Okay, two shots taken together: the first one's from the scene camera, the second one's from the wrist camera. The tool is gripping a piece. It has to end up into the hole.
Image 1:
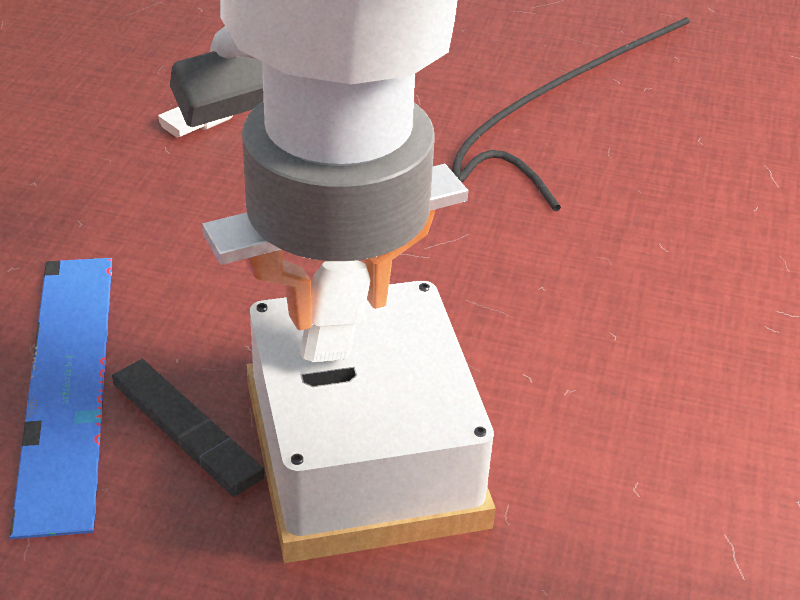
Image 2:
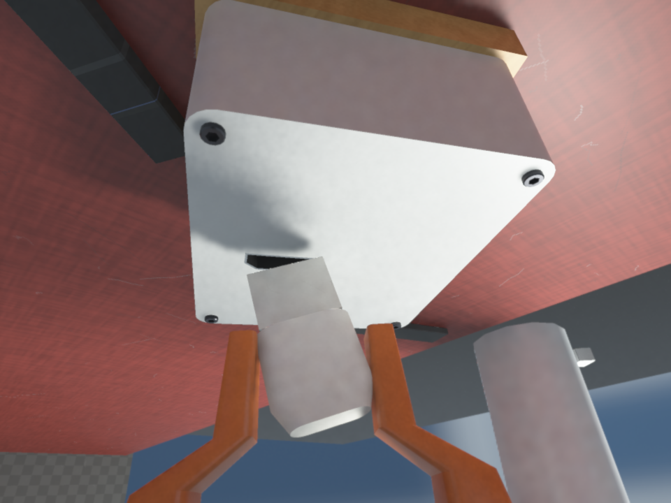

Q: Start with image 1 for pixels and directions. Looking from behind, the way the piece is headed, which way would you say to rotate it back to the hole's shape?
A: Clockwise.
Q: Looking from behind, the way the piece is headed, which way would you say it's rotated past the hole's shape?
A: Counterclockwise.
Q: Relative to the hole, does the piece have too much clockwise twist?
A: No.
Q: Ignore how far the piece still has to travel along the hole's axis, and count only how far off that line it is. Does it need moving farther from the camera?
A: No.
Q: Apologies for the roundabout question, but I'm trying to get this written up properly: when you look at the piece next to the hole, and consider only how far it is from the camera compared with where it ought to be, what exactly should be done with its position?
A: Move it closer to the camera
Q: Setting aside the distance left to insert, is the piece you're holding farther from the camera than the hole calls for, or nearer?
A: Farther
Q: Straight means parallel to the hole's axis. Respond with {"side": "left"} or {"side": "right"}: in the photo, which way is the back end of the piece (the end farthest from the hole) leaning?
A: {"side": "right"}
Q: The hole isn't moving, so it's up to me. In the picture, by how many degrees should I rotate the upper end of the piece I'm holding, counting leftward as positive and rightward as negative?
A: 10°
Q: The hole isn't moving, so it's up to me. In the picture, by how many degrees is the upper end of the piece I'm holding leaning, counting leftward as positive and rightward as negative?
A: -10°
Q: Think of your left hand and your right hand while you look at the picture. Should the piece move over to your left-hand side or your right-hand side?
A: It should move over to the right-hand side.
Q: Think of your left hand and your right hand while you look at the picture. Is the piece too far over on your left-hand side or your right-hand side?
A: It's too far over on the left-hand side.
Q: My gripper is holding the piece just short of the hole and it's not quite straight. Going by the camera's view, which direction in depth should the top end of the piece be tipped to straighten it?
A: Toward the camera
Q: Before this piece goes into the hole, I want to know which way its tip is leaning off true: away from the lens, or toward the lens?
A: Toward the lens
